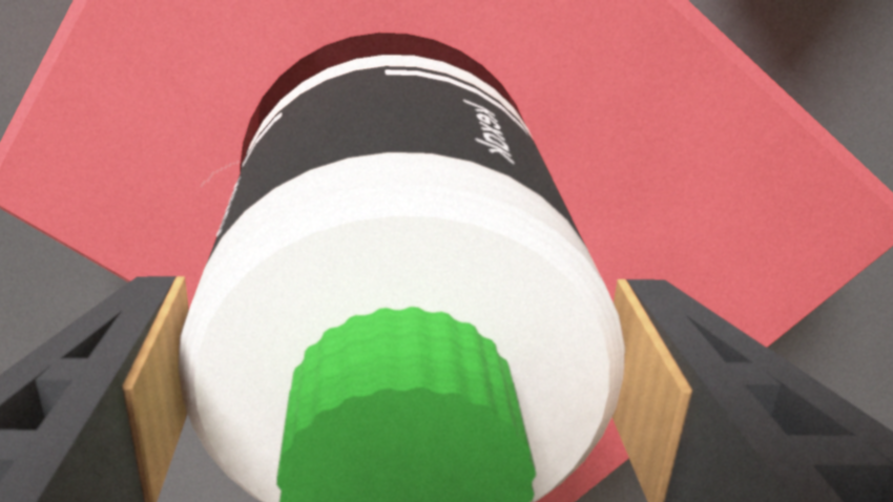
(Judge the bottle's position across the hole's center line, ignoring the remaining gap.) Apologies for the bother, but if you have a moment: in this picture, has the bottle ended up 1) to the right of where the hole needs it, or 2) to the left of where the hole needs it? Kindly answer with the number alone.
1
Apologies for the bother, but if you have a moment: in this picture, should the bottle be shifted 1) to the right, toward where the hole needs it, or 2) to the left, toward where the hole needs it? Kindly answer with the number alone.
2
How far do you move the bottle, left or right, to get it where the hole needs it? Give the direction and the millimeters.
0.8 mm left
